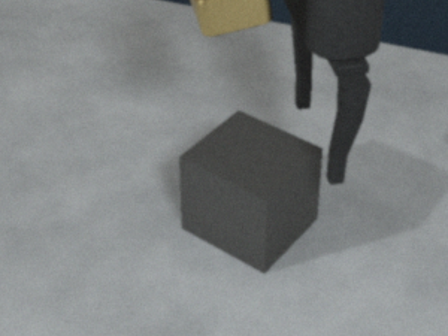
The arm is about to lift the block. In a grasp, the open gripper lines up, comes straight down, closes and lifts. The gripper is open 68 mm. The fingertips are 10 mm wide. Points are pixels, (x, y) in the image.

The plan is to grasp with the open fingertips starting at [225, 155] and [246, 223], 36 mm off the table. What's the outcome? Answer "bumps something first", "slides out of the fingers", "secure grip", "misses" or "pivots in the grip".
bumps something first
